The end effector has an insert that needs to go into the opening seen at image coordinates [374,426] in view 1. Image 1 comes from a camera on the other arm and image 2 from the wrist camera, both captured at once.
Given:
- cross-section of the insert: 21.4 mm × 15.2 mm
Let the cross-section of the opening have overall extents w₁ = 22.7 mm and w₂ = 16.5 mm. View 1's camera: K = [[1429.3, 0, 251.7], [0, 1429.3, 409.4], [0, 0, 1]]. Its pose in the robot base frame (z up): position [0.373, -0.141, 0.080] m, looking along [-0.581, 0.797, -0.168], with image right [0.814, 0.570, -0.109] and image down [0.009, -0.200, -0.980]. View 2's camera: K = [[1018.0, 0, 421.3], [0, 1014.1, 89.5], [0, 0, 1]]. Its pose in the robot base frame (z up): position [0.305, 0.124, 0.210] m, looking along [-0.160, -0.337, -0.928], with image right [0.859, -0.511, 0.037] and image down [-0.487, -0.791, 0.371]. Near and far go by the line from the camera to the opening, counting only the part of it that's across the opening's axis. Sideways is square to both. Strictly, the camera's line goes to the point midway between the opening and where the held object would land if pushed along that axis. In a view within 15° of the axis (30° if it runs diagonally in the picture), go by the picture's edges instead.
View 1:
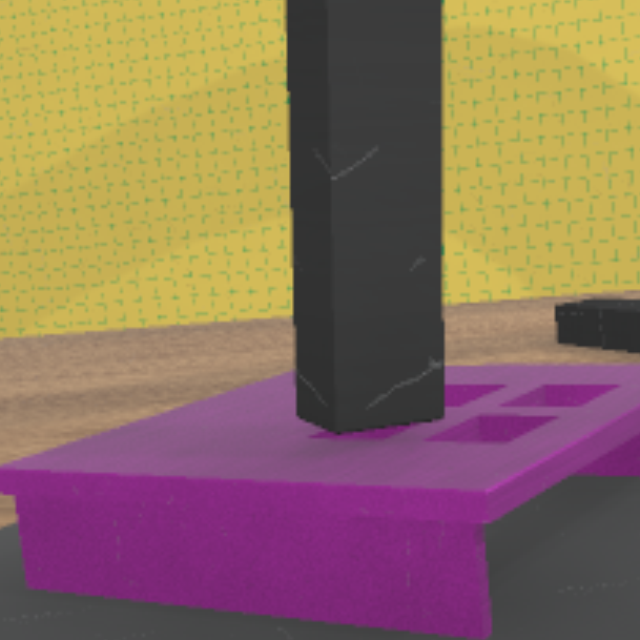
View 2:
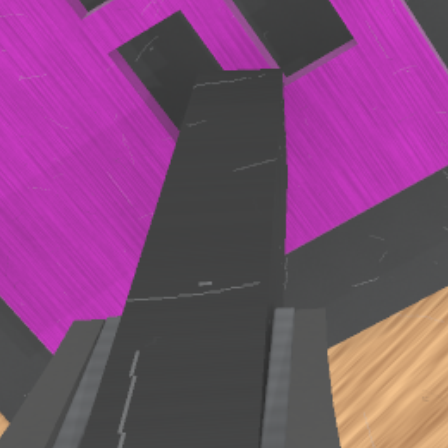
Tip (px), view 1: [369, 420]
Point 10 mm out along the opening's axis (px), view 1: [369, 373]
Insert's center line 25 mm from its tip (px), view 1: [367, 279]
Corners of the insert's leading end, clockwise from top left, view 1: [301, 419], [399, 406], [439, 420], [337, 434]
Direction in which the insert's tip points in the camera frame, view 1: [0.03, 0.98, 0.21]
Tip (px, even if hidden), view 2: [244, 122]
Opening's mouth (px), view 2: [179, 80]
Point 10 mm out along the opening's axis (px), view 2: [169, 100]
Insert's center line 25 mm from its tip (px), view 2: [236, 176]
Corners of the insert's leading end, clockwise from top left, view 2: [202, 73], [279, 70], [284, 170], [210, 173]
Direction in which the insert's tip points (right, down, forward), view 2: [-0.11, -0.32, 0.94]
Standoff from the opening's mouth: 0.39 cm
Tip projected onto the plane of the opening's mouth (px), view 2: [246, 114]
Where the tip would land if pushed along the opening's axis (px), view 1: [371, 441]

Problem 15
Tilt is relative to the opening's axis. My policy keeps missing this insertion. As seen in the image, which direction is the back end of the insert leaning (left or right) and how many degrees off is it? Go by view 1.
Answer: Right, 5 degrees

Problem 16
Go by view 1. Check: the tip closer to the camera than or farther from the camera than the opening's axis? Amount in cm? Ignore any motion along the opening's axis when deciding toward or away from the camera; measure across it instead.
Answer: 1.41 cm closer

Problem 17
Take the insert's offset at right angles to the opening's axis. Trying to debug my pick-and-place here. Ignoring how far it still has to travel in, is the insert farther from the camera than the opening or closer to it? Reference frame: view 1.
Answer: Closer

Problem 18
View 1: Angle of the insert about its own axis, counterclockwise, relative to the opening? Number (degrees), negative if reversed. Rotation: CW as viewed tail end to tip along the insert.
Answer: -31

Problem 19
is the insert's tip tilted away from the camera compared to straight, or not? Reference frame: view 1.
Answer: yes

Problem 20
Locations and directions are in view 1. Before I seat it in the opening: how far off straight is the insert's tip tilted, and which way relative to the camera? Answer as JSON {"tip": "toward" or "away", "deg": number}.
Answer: {"tip": "away", "deg": 2}

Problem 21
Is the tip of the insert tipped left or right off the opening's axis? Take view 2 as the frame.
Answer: Left

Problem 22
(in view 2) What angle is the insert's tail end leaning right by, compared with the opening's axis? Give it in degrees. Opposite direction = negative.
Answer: +3
